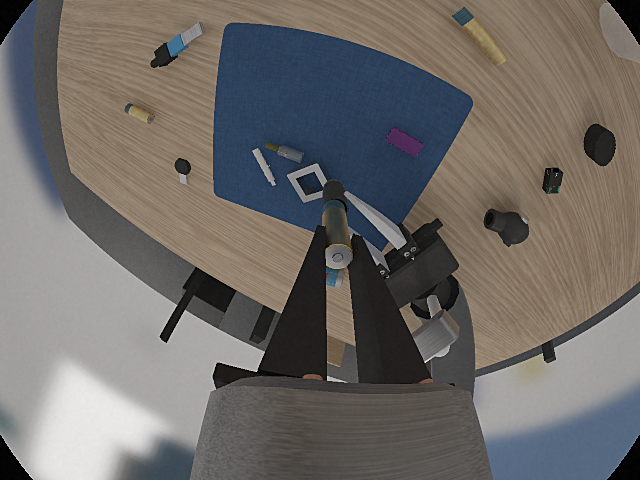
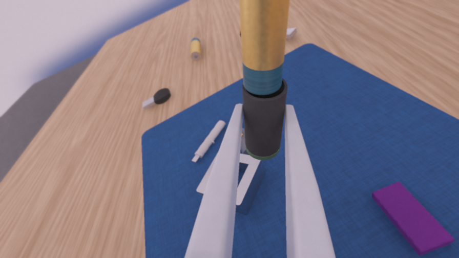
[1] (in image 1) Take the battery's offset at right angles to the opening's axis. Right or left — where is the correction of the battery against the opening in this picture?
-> Right
